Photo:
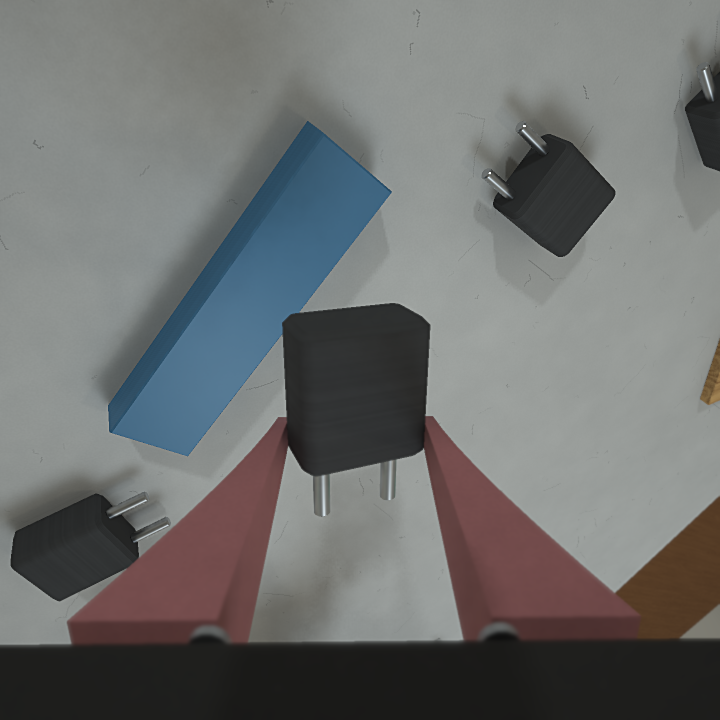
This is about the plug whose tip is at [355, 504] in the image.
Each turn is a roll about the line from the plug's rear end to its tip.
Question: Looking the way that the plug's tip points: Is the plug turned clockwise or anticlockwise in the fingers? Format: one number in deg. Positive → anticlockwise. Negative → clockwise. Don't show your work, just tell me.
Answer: 22
